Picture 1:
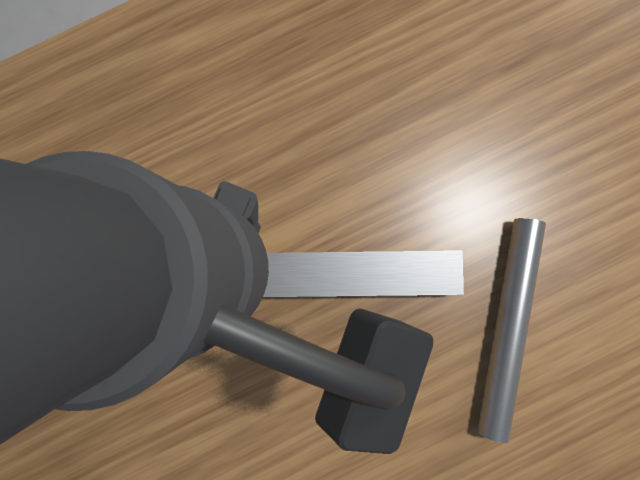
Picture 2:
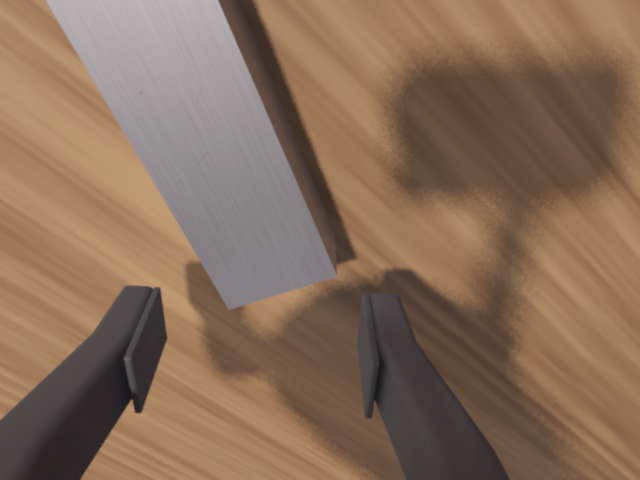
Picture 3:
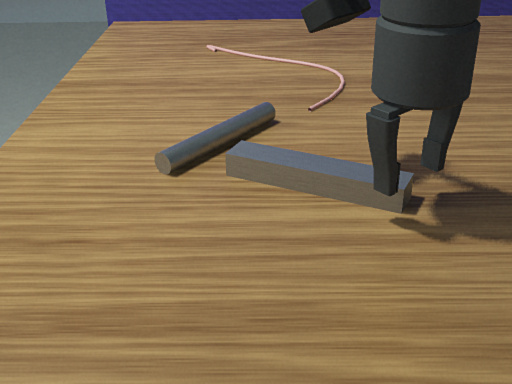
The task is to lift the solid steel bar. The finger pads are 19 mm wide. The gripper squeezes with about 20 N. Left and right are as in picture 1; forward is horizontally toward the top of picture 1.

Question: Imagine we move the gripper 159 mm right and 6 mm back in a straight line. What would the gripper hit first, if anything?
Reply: Nothing
